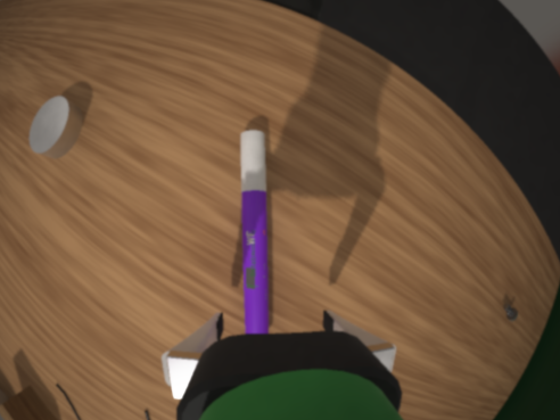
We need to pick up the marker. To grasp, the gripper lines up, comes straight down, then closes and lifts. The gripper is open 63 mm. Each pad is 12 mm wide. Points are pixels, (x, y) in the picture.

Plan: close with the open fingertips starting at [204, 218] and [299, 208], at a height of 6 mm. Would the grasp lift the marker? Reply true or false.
true
